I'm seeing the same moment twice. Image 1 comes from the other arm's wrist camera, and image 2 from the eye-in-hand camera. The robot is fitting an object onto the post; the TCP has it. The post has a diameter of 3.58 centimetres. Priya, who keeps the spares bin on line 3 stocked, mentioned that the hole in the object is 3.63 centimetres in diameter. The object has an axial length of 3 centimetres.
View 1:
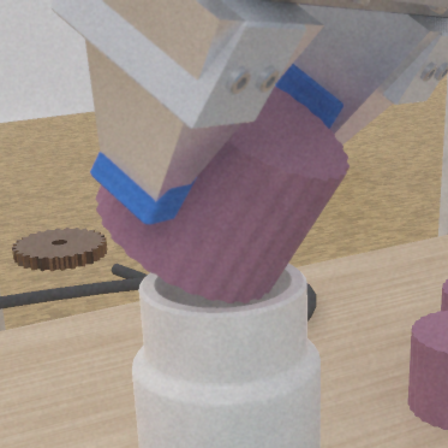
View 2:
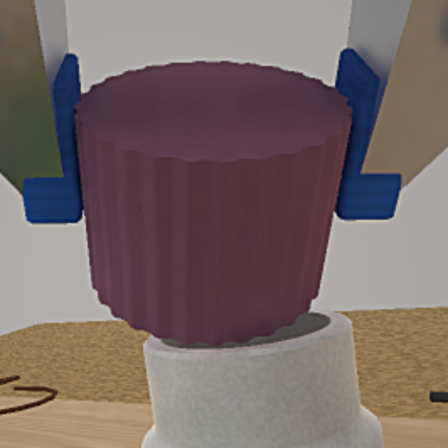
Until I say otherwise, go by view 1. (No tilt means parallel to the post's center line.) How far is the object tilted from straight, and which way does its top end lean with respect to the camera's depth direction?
13 degrees, top end toward the camera

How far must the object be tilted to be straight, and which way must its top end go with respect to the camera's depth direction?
13 degrees, top end away from the camera

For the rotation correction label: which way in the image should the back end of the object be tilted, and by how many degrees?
Left, 29°

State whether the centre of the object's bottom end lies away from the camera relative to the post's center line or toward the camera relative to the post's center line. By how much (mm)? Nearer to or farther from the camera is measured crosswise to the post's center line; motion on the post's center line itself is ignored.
toward, 1.6 mm

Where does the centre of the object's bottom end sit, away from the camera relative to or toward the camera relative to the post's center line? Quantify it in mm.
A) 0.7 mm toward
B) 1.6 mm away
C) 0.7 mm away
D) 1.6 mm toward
D

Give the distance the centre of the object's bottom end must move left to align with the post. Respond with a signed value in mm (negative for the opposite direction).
-6.8

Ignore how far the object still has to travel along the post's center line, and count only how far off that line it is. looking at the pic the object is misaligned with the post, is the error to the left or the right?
to the left
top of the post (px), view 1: [222, 280]
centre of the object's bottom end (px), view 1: [188, 236]
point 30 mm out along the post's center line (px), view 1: [216, 140]
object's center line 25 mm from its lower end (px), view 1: [244, 136]
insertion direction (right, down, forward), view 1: [0.03, 0.91, 0.41]
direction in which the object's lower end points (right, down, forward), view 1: [-0.47, 0.72, 0.51]
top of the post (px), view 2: [243, 327]
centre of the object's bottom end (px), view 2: [204, 268]
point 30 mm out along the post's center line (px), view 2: [221, 153]
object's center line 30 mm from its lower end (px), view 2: [210, 103]
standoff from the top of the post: 10.8 mm
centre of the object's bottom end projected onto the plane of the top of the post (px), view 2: [212, 327]
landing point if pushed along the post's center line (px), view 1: [190, 285]

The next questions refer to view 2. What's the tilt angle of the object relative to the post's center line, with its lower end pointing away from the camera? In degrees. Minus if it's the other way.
30

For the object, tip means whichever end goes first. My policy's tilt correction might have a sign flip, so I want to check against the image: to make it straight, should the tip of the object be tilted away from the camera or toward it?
The tip should be tilted toward the camera.
